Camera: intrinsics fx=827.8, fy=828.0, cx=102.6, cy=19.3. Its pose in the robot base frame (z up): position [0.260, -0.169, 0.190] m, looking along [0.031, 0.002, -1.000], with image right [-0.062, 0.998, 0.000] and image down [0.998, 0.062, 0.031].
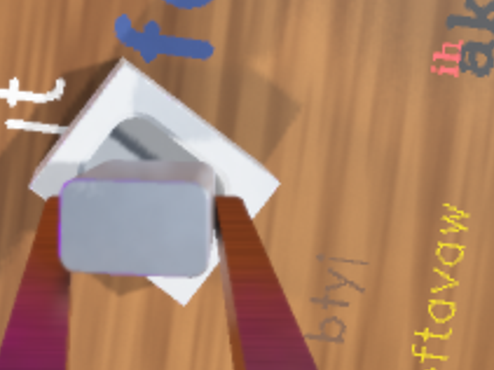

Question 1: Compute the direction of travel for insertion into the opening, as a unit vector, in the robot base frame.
[0.00, 0.00, -1.00]
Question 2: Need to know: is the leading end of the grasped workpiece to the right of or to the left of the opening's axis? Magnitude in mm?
1 mm left
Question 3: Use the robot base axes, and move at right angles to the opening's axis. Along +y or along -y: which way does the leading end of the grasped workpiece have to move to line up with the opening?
+y
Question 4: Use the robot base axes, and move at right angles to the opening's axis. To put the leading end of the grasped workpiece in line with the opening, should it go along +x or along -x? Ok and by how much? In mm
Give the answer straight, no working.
2 mm +x
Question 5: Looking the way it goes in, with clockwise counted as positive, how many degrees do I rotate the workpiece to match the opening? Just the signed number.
+38
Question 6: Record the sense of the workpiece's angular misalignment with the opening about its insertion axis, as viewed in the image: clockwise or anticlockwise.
anticlockwise
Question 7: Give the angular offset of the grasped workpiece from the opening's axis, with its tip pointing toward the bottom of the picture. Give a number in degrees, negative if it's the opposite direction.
7
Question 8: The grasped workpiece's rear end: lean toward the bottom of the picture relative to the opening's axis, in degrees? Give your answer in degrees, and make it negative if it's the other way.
-7
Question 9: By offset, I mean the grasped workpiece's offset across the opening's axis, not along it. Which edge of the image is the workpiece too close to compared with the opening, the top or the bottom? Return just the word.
top
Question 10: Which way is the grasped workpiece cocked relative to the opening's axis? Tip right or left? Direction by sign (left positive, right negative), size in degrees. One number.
-9
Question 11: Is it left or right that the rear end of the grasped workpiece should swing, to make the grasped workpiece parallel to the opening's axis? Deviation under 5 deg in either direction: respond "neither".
Right
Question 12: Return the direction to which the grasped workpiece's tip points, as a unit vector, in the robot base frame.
[0.11, 0.17, -0.98]
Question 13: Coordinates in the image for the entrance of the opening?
(154, 185)
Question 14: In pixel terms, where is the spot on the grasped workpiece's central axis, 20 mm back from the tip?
(146, 210)
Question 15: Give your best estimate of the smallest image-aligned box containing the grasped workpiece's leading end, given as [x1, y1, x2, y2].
[100, 161, 213, 234]
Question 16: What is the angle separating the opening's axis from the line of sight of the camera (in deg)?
14
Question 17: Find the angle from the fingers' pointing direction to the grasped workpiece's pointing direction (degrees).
39
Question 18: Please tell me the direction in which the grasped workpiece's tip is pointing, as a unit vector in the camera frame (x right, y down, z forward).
[0.16, 0.09, 0.98]
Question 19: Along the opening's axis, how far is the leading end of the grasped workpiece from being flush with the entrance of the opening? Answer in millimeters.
Unclear from nearly end-on: about 12 to 33 mm. A side view would help.
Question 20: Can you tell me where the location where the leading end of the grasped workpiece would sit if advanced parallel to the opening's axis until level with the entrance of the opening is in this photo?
(151, 177)
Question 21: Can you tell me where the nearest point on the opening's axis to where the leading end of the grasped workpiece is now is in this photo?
(160, 206)
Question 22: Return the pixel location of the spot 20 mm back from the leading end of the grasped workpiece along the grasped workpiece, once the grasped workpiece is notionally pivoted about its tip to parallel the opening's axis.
(163, 223)
